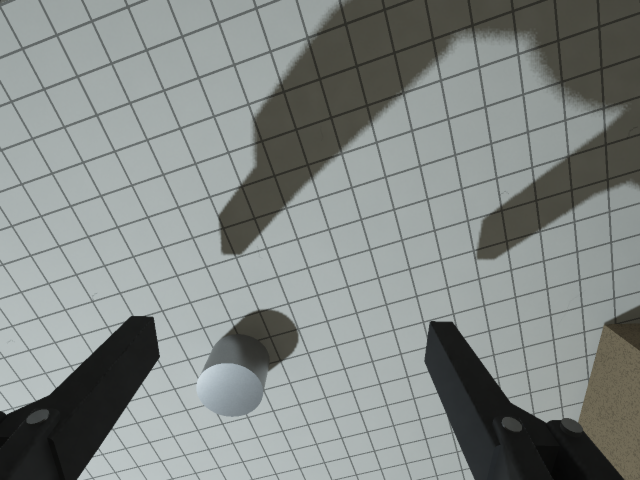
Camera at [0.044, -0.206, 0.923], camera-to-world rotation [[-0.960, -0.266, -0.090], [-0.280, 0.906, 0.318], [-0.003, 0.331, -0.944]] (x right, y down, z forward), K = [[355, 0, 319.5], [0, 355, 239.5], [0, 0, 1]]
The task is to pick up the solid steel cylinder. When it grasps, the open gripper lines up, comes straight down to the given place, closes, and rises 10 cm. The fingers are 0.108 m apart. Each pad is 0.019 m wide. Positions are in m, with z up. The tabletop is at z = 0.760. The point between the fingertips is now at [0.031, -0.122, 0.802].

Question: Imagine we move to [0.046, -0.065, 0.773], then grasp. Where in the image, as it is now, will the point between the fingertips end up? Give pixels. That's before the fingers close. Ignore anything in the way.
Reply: [240, 389]

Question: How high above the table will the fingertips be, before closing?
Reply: 0.013 m

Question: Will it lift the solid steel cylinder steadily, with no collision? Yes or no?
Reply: Yes
